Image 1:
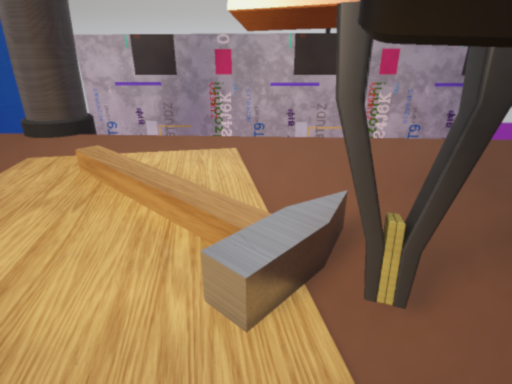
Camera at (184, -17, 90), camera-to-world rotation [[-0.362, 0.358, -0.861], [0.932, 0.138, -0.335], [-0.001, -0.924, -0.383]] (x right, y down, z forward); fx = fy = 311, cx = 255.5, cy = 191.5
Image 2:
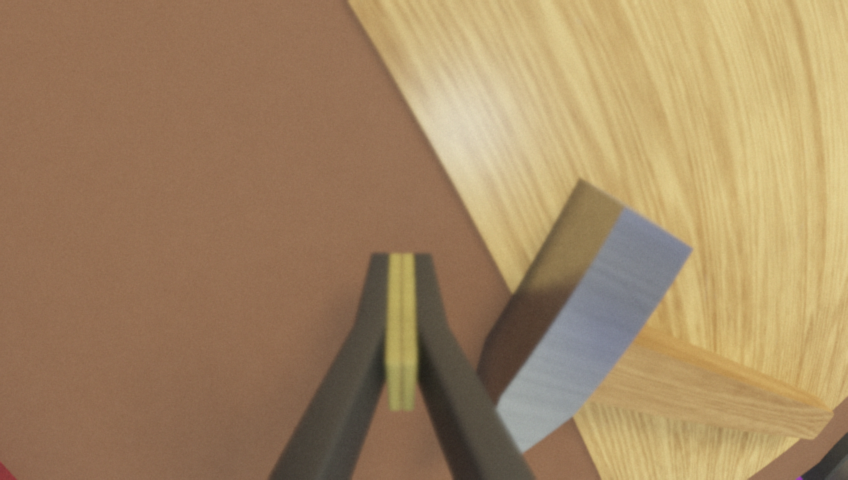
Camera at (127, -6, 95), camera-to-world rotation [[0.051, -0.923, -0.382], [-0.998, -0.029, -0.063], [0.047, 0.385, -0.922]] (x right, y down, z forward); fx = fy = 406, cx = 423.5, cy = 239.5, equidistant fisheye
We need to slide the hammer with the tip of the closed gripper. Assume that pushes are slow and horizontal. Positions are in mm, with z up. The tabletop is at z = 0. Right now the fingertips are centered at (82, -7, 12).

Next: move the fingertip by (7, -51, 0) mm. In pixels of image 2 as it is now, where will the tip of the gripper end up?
(610, 256)

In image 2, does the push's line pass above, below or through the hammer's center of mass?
Above it

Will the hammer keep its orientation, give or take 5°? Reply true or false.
false
